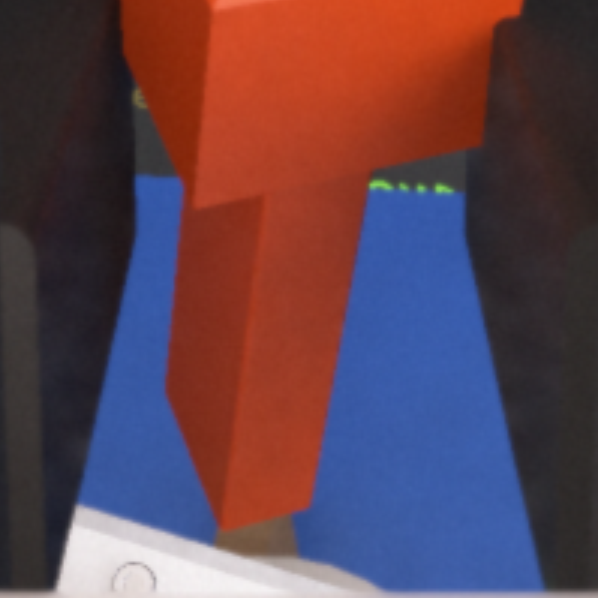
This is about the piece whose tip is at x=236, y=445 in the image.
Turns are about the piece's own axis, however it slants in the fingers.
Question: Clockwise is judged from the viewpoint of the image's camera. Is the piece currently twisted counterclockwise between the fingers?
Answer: yes
